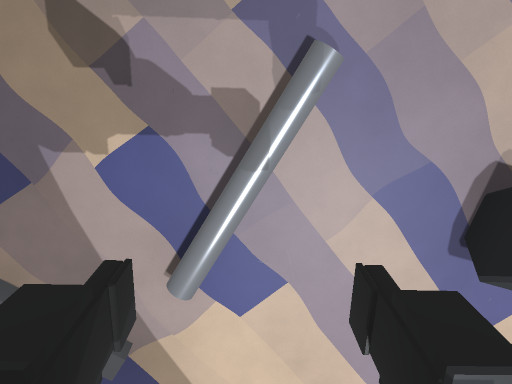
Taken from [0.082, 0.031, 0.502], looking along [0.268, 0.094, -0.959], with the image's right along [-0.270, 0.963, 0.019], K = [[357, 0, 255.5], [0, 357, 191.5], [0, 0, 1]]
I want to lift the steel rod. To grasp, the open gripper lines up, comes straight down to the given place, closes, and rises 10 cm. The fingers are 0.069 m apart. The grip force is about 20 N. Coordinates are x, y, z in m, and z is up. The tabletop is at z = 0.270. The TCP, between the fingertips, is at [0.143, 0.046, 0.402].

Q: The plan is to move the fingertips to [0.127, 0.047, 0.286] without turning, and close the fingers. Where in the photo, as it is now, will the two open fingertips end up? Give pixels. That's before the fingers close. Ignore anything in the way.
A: [197, 164] and [309, 167]

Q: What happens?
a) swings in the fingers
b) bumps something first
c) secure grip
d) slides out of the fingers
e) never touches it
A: d

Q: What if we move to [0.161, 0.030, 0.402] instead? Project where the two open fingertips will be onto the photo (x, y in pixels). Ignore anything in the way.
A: [75, 326] and [287, 329]

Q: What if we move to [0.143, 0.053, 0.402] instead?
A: [155, 294] and [370, 297]

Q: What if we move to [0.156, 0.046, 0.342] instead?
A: [167, 244] and [308, 247]

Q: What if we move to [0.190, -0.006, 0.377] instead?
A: [4, 325] and [176, 327]

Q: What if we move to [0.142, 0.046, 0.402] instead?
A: [135, 285] and [353, 289]

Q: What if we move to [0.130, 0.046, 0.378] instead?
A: [160, 223] and [346, 227]

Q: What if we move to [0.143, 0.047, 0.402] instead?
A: [136, 289] and [353, 293]

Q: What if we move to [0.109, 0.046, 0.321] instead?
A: [194, 145] and [329, 149]
